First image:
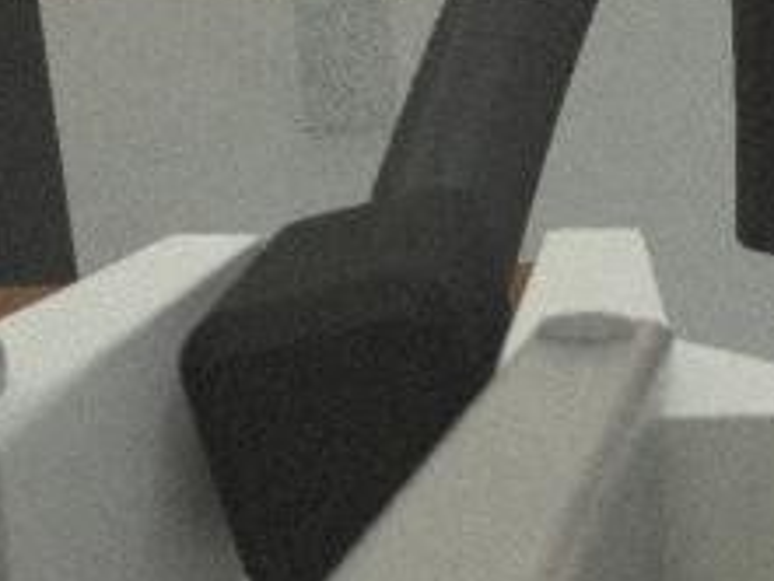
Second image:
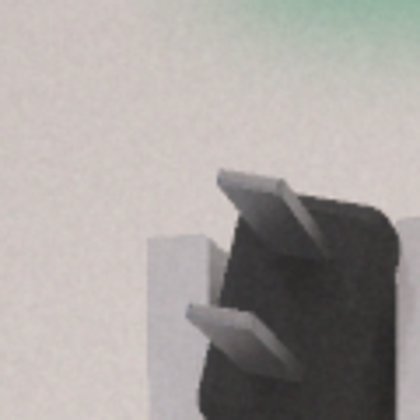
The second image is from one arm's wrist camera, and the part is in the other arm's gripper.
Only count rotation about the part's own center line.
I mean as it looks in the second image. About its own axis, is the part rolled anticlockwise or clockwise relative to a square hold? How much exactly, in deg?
13 deg clockwise
